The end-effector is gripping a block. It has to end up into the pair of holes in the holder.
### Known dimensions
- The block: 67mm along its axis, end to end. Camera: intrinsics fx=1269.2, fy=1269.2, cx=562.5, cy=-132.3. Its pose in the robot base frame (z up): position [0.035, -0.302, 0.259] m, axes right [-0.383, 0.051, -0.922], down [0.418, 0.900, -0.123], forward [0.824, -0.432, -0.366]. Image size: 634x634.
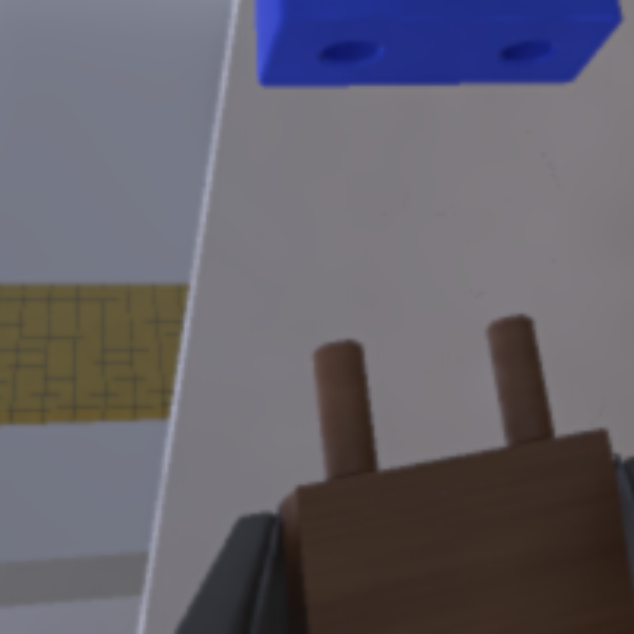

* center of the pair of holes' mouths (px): (441, 54)
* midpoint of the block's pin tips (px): (425, 332)
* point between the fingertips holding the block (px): (456, 529)
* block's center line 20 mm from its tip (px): (452, 512)
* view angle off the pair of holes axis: 66.2°
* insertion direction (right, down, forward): [-0.16, -0.84, 0.52]
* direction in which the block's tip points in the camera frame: [-0.21, -0.85, 0.49]
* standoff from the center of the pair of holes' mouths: 26.6 mm
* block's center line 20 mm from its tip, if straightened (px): (442, 514)
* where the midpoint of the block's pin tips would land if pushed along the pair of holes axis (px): (405, 124)

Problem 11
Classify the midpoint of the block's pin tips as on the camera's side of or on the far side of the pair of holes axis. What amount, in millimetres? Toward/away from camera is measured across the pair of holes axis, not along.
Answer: 21.3 mm to the far side

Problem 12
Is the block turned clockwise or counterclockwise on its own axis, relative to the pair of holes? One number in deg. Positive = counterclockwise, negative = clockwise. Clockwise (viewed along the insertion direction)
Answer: -0.3

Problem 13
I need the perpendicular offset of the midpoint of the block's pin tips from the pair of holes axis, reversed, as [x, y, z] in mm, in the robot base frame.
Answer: [-21.8, -2.9, 1.8]

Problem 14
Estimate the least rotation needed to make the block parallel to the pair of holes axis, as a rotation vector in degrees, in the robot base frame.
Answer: [3, 0, 0]

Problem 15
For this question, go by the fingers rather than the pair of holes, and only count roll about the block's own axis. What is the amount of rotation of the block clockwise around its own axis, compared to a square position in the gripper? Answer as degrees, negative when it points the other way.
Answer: +17.4

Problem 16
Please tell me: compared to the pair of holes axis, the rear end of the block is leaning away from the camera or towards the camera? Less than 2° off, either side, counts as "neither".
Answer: neither

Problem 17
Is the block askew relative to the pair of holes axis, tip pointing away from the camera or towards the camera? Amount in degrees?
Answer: 1.3° towards

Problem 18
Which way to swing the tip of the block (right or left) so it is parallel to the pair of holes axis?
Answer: right

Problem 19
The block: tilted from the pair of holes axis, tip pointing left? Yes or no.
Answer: yes

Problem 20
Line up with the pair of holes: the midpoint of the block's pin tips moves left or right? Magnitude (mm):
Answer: 5.4 mm right
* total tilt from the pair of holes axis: 3.4°
